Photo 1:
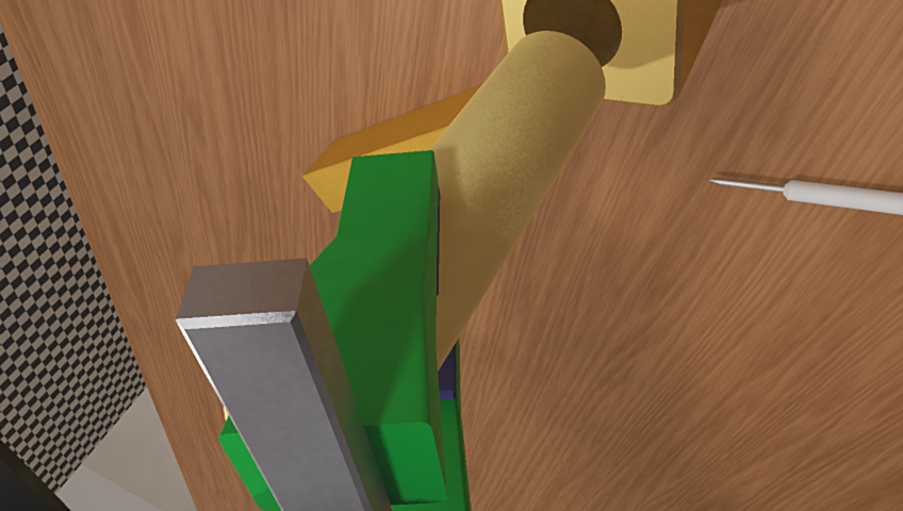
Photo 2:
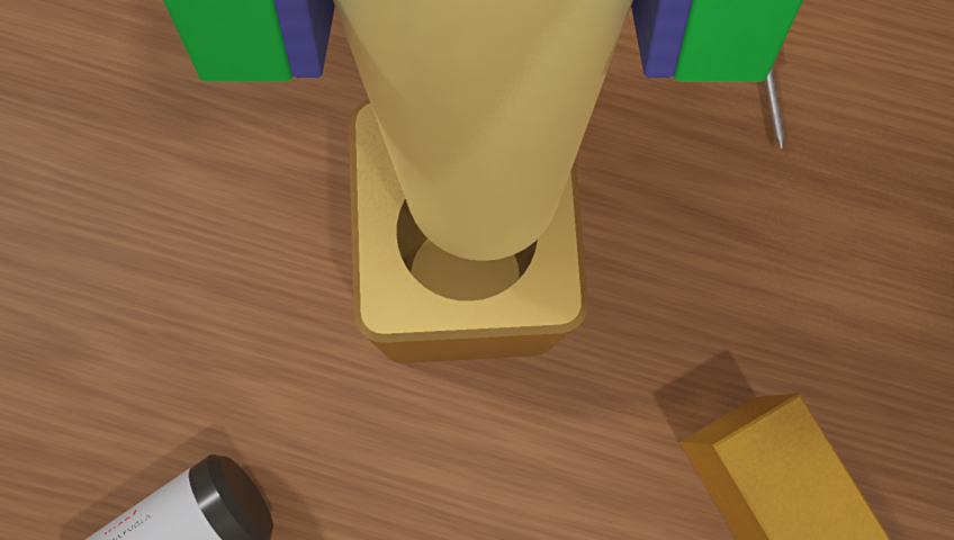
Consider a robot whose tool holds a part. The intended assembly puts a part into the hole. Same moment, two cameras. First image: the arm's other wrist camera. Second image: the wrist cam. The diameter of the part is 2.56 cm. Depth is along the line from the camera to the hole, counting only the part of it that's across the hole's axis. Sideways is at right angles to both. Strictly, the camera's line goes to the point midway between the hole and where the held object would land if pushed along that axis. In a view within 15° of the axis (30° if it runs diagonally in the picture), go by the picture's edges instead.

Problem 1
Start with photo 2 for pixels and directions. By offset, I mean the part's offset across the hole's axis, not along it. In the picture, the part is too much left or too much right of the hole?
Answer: Too much right
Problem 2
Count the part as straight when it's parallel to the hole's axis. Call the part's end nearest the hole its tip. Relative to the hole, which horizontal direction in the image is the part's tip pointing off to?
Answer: Right
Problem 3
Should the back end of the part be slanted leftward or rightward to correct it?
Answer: It should be slanted rightward.
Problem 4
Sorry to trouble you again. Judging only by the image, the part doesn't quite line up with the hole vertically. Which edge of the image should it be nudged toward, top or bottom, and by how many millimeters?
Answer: Bottom, 3 mm
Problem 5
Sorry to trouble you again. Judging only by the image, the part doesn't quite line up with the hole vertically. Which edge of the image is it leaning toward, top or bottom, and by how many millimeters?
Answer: Top, 3 mm
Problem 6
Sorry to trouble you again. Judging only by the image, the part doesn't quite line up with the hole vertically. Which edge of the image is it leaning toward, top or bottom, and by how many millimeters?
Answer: Top, 3 mm
